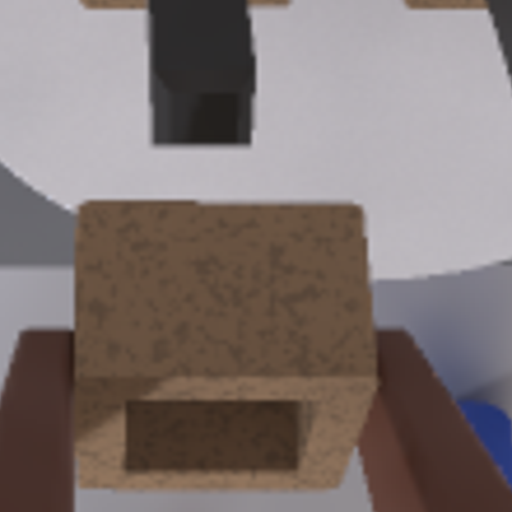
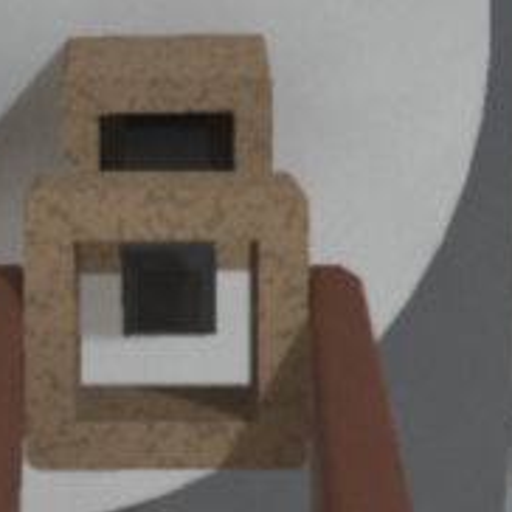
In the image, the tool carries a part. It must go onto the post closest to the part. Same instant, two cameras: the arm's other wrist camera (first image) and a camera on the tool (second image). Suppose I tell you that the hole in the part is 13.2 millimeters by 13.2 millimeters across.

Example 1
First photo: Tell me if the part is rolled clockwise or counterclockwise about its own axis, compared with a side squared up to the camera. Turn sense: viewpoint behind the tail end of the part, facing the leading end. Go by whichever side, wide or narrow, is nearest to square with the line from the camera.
clockwise
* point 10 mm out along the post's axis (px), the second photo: [169, 351]
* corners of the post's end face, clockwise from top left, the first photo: [169, 92], [239, 92], [236, 145], [168, 145]
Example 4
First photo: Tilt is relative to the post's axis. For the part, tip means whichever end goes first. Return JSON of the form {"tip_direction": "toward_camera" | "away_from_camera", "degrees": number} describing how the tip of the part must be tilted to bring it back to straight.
{"tip_direction": "away_from_camera", "degrees": 15}
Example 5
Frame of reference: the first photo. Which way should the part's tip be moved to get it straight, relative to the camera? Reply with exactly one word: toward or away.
away
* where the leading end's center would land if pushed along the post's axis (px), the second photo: [164, 243]
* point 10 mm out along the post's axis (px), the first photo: [210, 206]
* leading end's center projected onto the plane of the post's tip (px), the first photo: [205, 168]
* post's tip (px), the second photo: [168, 299]
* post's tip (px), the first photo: [203, 119]
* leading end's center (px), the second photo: [165, 301]
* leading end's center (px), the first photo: [212, 270]
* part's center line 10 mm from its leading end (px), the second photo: [165, 323]
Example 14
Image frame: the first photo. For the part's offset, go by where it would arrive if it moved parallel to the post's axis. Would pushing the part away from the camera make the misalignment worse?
Yes
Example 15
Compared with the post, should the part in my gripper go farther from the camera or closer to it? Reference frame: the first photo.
It should go closer to the camera.
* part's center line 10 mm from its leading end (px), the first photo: [216, 391]
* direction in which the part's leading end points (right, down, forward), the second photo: [-0.01, -0.16, 0.99]
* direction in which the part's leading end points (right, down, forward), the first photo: [0.01, -0.89, 0.46]
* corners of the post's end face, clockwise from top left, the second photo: [135, 270], [200, 269], [201, 328], [137, 329]
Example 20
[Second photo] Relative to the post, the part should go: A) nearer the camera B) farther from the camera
B
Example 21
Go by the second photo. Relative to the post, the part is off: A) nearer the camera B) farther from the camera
A
